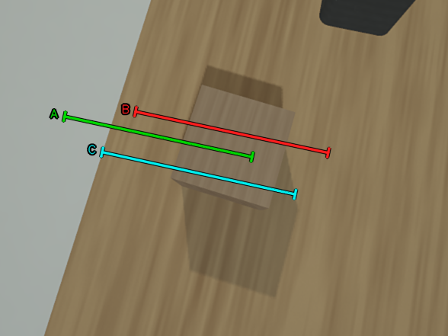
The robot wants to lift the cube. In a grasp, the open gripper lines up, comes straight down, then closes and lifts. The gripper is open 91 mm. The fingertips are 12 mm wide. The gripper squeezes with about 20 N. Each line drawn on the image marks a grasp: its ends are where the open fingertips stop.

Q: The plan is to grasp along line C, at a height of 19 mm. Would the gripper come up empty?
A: No.
